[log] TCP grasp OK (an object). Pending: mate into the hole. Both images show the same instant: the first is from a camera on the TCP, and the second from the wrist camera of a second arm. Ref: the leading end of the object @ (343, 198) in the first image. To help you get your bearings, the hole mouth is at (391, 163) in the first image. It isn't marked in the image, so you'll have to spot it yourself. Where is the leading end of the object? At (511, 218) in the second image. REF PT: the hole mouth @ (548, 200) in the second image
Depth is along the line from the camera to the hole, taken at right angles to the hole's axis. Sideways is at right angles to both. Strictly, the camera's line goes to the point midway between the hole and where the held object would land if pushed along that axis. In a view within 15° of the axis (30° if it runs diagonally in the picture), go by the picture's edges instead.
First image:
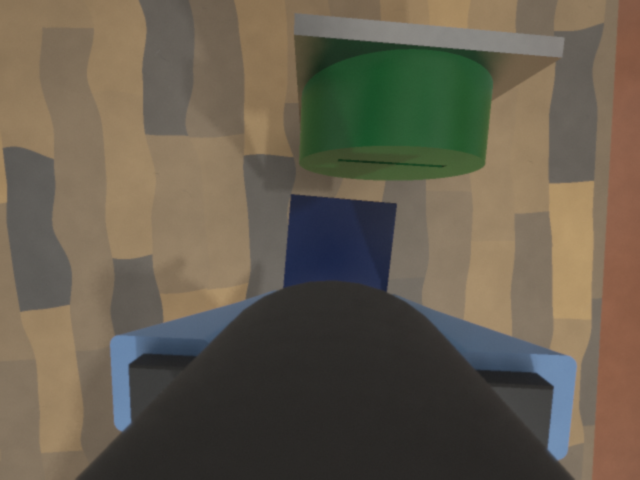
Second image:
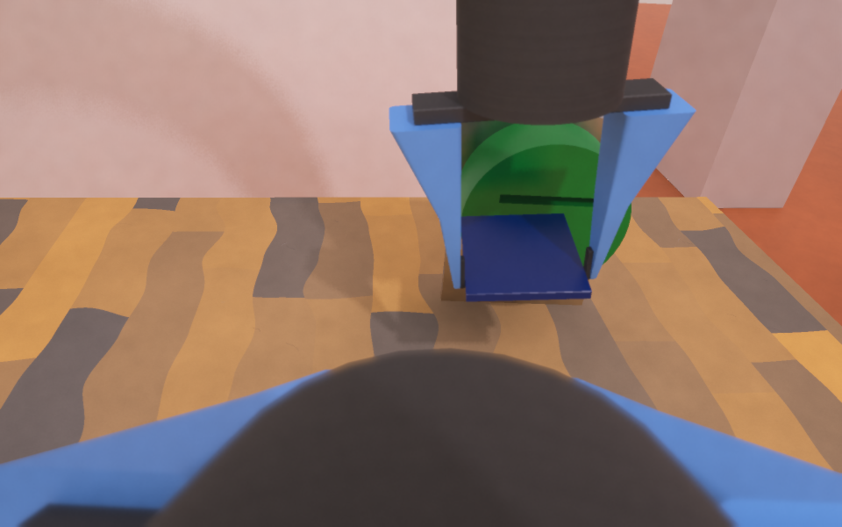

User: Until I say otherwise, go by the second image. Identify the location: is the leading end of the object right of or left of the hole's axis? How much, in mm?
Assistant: Left, 21.6 mm
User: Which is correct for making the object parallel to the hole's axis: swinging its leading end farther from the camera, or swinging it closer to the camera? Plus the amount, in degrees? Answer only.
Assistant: Closer, 1 degree
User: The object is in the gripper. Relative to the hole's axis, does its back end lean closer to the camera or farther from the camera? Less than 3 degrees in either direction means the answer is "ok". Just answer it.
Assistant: ok
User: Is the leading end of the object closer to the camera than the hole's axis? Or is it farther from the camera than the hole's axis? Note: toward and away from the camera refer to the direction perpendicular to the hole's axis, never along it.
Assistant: Closer
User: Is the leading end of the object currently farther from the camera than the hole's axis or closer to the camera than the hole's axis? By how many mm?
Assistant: Closer, 9.9 mm
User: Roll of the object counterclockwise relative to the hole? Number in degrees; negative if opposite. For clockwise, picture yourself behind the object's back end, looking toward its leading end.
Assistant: 6
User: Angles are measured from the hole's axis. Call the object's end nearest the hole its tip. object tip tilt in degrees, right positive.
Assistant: 2
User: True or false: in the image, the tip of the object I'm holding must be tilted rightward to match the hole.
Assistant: False
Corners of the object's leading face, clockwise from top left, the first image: (290, 193), (397, 203), (395, 203), (292, 194)
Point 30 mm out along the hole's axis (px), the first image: (387, 222)
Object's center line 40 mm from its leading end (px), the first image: (335, 275)
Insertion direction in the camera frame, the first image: [0.05, -1.00, -0.09]
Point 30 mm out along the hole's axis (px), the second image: (560, 229)
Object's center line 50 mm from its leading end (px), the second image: (523, 274)
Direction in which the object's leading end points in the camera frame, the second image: [0.02, -0.58, 0.81]
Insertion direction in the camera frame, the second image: [-0.02, -0.58, 0.81]
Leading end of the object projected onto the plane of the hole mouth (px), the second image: (506, 200)
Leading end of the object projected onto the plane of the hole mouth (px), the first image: (345, 160)
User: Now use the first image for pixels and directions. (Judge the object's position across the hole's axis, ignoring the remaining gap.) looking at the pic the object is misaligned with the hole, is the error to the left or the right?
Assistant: to the left
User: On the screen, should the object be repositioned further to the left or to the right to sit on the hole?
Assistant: It should be repositioned further to the right.
